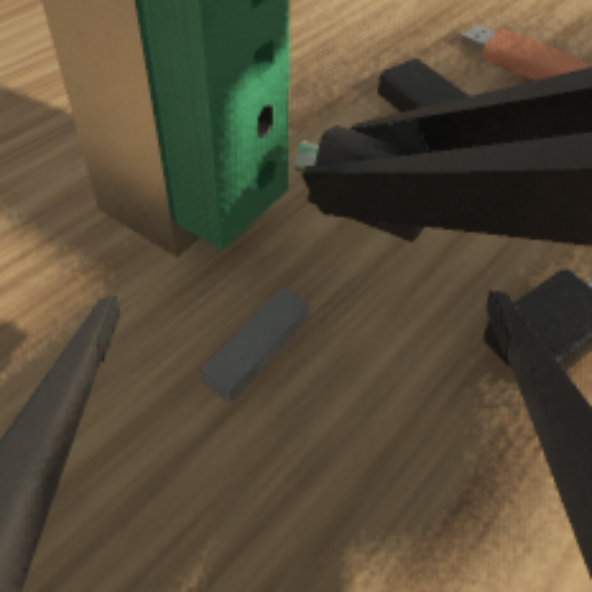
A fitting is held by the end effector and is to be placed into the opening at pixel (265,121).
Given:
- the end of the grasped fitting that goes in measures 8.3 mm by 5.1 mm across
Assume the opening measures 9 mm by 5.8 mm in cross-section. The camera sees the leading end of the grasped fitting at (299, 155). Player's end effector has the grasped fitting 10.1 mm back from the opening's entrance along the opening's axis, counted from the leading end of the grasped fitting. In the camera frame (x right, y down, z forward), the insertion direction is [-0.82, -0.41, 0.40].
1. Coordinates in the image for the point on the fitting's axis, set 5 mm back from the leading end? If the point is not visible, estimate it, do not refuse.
(316, 161)
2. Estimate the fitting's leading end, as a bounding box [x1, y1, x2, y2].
[294, 141, 305, 169]
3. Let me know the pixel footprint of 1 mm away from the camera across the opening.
1.9
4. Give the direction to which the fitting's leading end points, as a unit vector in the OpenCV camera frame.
[-0.88, -0.34, 0.33]
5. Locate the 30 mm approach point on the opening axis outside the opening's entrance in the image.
(364, 167)
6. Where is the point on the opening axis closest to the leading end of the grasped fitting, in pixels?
(297, 136)
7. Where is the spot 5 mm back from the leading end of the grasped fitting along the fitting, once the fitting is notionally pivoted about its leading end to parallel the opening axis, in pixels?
(315, 162)
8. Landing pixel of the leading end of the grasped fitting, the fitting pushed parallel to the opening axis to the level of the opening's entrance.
(268, 140)
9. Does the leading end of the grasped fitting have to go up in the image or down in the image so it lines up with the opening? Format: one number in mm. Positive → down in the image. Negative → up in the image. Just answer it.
-4.2
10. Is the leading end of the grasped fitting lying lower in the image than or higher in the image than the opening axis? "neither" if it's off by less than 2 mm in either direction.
Lower
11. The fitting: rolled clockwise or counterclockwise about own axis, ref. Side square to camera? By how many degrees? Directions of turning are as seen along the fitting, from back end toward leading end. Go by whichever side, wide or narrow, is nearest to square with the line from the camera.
Hard to tell from this view: probably between 3.0 deg clockwise and 35.0 deg counterclockwise. I'd look again from closer, or from another side.
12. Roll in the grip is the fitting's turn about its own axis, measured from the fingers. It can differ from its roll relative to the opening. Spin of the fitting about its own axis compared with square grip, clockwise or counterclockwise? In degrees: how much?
Can't tell exactly from this view: probably between 54.0 deg clockwise and 16.0 deg clockwise. A closer look or another angle would help.
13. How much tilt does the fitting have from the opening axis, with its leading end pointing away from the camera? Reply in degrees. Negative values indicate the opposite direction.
-4.6
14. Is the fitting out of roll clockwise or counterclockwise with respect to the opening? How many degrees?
Hard to tell from this view: probably between 38.0 deg clockwise and 0.0 deg. I'd look again from closer, or from another side.
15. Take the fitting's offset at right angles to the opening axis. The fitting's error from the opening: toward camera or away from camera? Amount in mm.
Away from camera, 6.1 mm.
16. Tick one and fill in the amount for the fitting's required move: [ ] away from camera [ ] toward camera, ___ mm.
Toward camera, 6.1 mm
